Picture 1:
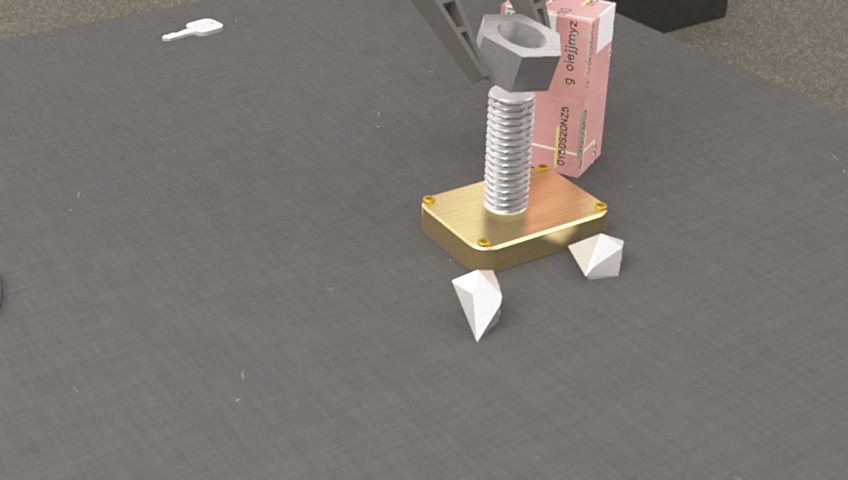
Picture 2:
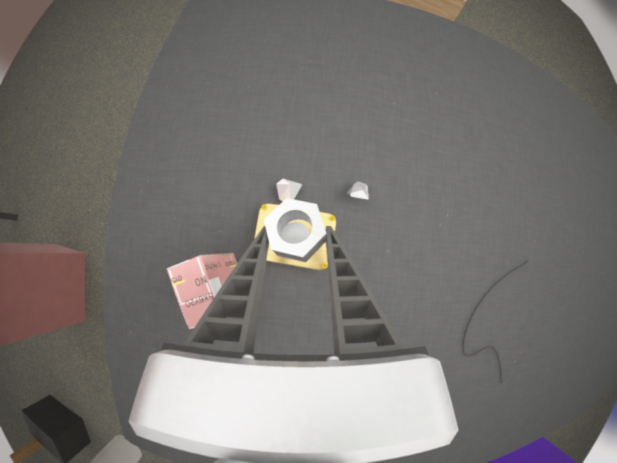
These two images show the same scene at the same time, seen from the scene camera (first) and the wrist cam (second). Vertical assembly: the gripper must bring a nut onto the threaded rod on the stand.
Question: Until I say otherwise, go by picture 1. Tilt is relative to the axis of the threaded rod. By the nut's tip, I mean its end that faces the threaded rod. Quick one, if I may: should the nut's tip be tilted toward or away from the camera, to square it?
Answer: Toward
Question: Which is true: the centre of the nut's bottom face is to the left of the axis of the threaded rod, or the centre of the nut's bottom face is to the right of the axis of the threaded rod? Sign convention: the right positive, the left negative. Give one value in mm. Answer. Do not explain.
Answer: -1.8
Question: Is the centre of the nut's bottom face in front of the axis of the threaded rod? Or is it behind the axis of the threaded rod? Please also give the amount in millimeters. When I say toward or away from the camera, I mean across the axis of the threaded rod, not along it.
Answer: 2.0 mm in front
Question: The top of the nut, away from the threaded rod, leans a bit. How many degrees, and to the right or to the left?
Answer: 13.9° to the right
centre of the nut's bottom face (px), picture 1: (509, 70)
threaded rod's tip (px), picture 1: (512, 91)
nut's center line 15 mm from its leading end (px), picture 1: (518, 44)
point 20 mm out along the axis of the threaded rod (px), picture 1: (514, 54)
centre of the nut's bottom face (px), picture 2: (298, 235)
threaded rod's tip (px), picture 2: (295, 235)
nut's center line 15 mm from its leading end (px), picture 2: (295, 228)
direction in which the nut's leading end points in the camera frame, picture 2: [0.09, 0.30, 0.95]
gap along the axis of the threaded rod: 12.0 mm
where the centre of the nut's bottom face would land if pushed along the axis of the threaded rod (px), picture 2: (298, 235)
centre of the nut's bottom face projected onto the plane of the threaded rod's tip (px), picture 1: (508, 93)
